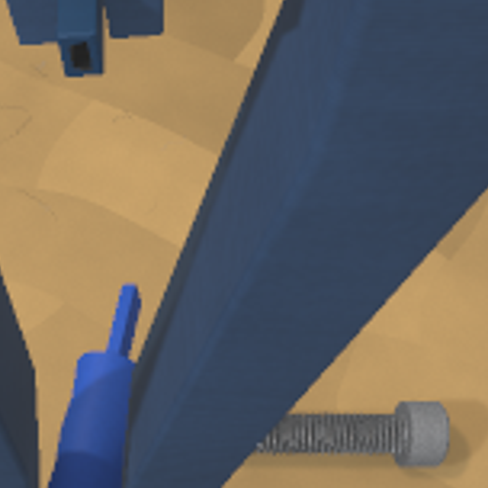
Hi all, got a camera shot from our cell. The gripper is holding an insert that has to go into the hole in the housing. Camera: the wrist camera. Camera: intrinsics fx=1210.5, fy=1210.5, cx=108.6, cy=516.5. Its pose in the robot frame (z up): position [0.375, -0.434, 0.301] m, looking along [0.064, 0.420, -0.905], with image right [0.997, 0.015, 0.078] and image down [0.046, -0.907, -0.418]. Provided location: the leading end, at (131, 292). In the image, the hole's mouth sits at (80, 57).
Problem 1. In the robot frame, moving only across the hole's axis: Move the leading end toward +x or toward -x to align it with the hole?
-x
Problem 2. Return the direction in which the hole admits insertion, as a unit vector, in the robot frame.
[0.00, 1.00, 0.05]
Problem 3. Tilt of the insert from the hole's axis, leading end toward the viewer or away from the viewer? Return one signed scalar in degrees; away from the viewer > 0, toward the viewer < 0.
-1
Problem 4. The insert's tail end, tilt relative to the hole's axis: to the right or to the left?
Left
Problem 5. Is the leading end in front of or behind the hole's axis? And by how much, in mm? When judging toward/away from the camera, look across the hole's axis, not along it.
11.2 mm behind
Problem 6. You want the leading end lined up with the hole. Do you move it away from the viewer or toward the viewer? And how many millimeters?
11.2 mm toward
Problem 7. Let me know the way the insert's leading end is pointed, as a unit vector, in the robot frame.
[0.19, 0.98, 0.08]
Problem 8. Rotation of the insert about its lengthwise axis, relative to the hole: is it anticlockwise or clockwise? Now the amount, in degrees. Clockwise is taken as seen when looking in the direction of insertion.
Can't tell exactly from this view: probably between 8 degrees clockwise and 21 degrees anticlockwise. I'd look again from closer, or from another side.
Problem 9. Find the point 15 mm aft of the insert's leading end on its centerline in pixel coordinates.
(107, 393)
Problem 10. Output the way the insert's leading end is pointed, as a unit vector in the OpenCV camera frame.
[0.21, -0.91, 0.35]
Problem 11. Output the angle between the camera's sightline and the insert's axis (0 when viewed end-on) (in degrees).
59
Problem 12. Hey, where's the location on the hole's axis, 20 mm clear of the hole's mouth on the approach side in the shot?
(76, 182)
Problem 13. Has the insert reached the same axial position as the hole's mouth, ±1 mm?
No
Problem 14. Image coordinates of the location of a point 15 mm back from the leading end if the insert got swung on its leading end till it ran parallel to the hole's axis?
(130, 394)
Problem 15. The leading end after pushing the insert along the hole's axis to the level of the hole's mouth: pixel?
(133, 116)
